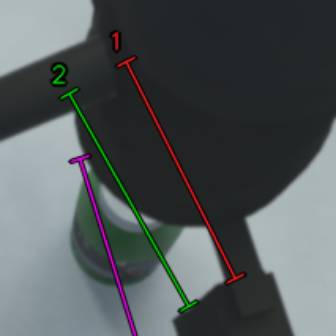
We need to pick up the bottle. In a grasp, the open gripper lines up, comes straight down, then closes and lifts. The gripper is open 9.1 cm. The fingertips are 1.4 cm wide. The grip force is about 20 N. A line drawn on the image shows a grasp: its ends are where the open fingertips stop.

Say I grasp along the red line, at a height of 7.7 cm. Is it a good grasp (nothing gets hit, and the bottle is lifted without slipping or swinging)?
No.
